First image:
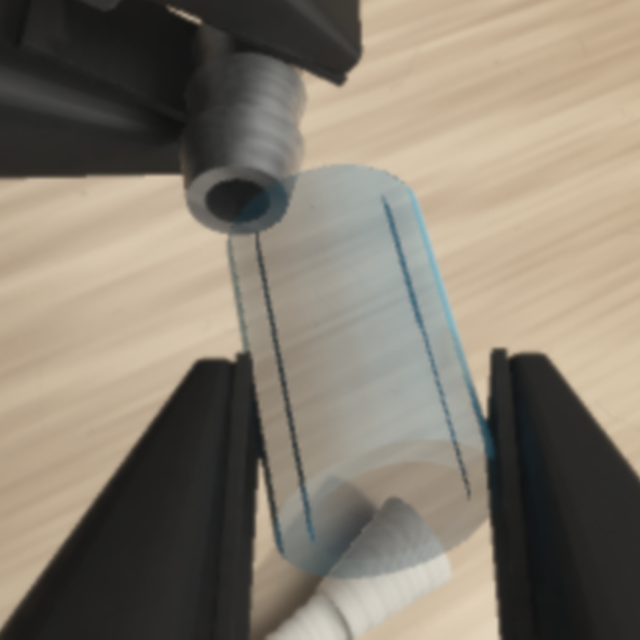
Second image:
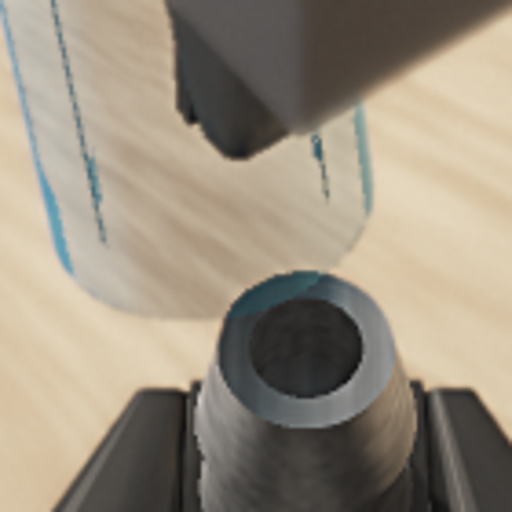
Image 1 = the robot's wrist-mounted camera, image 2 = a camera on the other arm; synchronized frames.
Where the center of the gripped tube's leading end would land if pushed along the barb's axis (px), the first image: [325, 198]
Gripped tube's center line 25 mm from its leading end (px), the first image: [389, 508]
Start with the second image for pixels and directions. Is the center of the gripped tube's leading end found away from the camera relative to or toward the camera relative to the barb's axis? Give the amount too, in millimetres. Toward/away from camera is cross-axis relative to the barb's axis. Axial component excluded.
Away, 6 mm
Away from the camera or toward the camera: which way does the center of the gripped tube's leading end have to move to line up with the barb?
Toward
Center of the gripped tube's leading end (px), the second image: [213, 201]
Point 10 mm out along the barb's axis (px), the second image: [306, 219]
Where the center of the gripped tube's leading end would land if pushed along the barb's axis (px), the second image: [215, 245]
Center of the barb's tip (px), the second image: [306, 346]
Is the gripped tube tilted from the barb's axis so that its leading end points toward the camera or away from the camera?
Toward
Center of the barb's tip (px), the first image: [237, 201]
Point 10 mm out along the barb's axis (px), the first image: [229, 297]
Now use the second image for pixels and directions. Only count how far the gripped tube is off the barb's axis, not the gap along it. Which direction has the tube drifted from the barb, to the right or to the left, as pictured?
It has drifted to the left.
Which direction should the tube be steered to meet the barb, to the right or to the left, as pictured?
It should be steered to the right.
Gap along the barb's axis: 4 mm
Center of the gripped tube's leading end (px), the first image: [324, 231]
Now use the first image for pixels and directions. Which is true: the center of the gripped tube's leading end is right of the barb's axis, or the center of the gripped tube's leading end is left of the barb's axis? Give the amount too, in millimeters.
Right, 7 mm
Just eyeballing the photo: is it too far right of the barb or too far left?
It's too far right.
